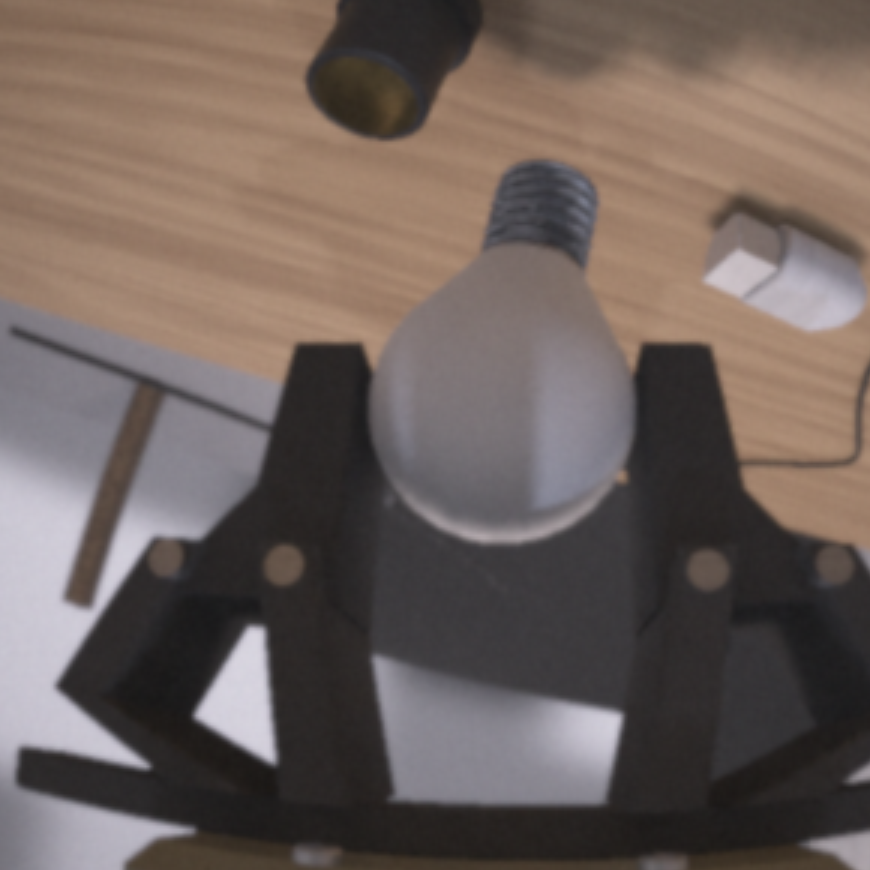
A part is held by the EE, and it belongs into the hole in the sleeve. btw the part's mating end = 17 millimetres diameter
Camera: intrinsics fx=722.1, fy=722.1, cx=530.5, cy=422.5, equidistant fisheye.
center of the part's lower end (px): [548, 190]
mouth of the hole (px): [364, 98]
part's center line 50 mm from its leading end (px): [486, 487]
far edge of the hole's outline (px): [358, 131]
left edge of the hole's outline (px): [313, 81]
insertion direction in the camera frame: [0.23, -0.91, 0.33]
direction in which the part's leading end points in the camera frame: [0.18, -0.92, 0.34]
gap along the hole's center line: 0.2 cm
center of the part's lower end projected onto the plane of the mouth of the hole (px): [551, 182]
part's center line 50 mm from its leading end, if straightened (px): [466, 483]
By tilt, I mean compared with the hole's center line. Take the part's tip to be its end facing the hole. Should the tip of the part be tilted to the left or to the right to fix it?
The tip should be tilted to the right.
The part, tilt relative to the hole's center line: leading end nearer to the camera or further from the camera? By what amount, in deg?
further, 1.1°
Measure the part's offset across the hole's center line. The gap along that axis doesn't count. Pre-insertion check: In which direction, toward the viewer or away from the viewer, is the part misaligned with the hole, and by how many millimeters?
Away from the viewer, 4 mm
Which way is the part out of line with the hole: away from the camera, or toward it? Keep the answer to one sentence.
It is out of line away from the camera.
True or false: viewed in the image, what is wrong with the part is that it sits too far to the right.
True
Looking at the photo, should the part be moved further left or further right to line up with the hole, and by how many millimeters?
Further left, 33 mm
